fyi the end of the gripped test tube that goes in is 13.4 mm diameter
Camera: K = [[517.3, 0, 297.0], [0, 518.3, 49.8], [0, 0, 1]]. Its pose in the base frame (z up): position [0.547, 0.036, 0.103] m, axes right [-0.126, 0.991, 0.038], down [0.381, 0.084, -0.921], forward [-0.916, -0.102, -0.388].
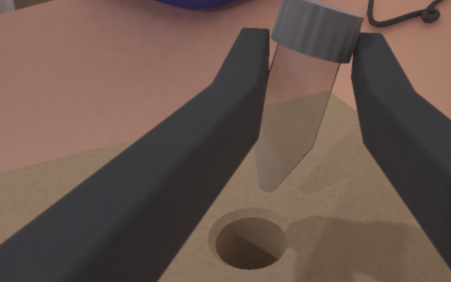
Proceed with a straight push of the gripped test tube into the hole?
No. Swing the gripped test tube's tail end 16° to the left and 13° toward the viewer, pivoting on its bottom. Move the gripped test tube 3.0 mm to the left and 4.7 mm toward the viewer. Then push it straight in.
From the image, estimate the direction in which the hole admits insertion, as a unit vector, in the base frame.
[0.00, 0.00, -1.00]
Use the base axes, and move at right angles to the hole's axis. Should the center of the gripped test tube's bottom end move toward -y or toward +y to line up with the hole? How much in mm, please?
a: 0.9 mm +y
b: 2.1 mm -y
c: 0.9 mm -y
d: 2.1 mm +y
b
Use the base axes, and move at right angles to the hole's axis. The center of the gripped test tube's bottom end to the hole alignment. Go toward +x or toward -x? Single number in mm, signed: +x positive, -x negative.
5.2
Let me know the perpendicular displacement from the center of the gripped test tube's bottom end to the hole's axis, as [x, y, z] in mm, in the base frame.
[5.2, -2.1, 0.0]
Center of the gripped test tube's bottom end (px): (266,188)
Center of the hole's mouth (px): (251,236)
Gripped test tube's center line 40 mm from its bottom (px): (323,7)
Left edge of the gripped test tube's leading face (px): (258,186)
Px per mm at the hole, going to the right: 4.8
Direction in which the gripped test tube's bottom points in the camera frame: [-0.30, 0.94, 0.15]
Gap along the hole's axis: 8.5 mm
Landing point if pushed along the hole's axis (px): (265,220)
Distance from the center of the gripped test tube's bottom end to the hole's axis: 5.6 mm
